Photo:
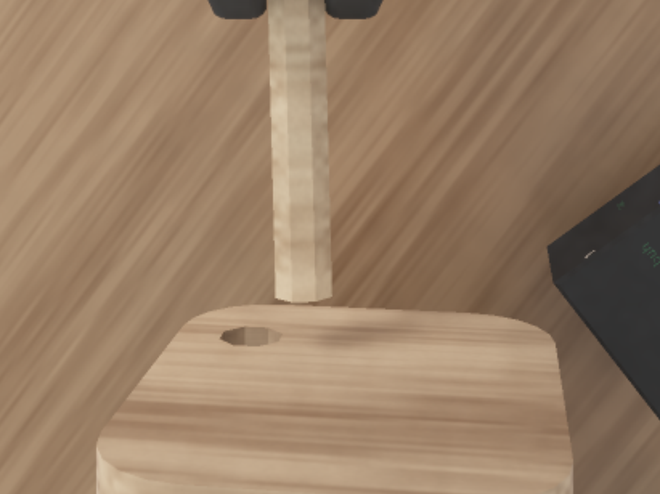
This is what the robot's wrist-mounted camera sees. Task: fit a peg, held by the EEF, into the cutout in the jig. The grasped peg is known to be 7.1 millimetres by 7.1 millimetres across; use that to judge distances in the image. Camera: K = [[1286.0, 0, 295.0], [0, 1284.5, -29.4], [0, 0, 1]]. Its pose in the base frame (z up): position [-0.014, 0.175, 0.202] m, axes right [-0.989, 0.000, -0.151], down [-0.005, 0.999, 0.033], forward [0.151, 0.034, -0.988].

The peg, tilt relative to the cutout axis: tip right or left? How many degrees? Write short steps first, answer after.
Tip at [303, 294]
30 mm back along its center line: [297, 59]
If it were straight, that would be at [303, 59]
The difference has a component of 6.0 px left
At about 7.91 px/mm, that's 6.0 / 7.91 = 0.8 mm
Its rear end leans asin(0.8 / 30) = 2° that way, so its tip points right
Answer: 2 deg right

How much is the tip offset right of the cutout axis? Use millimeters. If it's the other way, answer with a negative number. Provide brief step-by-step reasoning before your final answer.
Tip at [303, 294], cutout at [251, 336]
Gap along the axis ≈ 7.2 mm
Pushed straight in, it lands at [303, 350]
Its miss has a component of 52.7 px right
Scale that way ≈ 7.72 px/mm
Offset = 52.7 / 7.72 = 6.8 mm
Answer: 6.8

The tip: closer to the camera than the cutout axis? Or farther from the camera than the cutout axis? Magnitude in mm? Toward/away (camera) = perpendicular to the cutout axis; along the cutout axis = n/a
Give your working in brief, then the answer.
Tip at [303, 294], cutout at [251, 336]
Gap along the axis ≈ 7.2 mm
Pushed straight in, it lands at [303, 350]
Its miss has a component of 14.3 px closer to the camera
Scale that way ≈ 2.49 px/mm
Offset = 14.3 / 2.49 = 5.7 mm
Answer: 5.7 mm closer

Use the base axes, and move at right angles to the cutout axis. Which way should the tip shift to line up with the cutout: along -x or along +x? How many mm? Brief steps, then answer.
Move right ≈ -6.8 mm, along [-0.99, 0.00, -0.17]
Move farther from the camera ≈ 5.8 mm, along [0.17, 0.00, -0.99]
x: -6.8 × -0.99 + 5.8 × 0.17 = 7.7 mm
Answer: 7.7 mm +x

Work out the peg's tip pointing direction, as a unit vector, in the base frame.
[-0.03, 1.00, 0.01]

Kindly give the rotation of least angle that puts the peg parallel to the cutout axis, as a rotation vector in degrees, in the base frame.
[0, 0, -2]

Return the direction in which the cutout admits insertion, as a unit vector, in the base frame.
[0.00, 1.00, 0.00]
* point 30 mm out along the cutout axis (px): [250, 109]
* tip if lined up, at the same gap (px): [251, 281]
